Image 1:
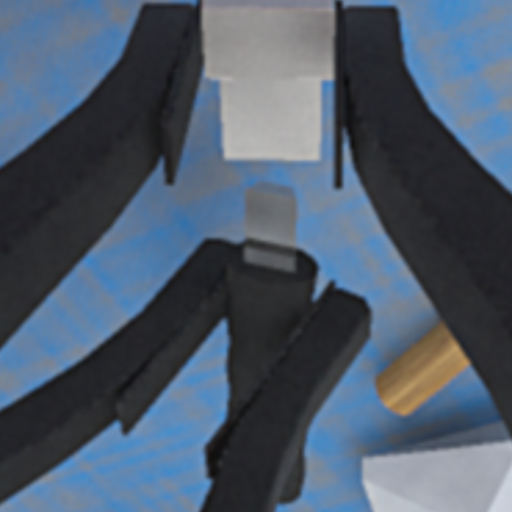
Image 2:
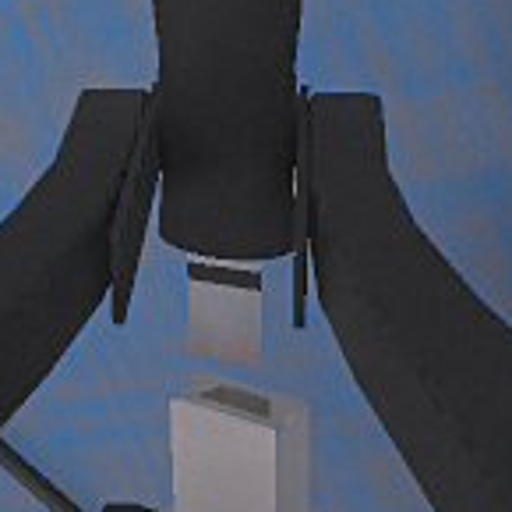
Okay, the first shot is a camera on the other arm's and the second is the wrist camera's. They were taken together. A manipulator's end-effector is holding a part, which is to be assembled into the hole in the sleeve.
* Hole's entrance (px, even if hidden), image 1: [273, 144]
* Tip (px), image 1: [273, 188]
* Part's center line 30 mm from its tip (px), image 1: [269, 346]
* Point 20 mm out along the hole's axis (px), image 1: [275, 255]
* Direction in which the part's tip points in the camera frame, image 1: [0.04, -0.85, -0.52]
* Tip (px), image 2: [228, 355]
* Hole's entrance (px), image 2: [239, 399]
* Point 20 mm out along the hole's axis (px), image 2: [237, 213]
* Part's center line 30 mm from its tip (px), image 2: [226, 62]
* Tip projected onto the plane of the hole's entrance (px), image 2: [229, 408]
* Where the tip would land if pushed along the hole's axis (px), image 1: [273, 154]

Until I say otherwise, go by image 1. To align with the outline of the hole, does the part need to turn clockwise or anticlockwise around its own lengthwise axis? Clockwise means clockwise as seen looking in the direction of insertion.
Clockwise

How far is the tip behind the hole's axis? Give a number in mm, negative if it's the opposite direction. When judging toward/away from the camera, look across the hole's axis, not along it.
-1.8

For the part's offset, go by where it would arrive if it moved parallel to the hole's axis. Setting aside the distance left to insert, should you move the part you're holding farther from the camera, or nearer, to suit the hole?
Farther

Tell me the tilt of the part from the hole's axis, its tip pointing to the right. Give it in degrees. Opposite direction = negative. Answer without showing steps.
2

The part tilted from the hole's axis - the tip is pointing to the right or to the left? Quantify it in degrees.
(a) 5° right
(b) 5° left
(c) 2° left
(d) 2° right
d

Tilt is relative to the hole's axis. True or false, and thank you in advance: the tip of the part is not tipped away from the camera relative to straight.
False

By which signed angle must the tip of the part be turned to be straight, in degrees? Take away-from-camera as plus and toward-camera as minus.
-2°

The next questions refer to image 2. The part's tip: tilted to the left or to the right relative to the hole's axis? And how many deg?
Left, 1°
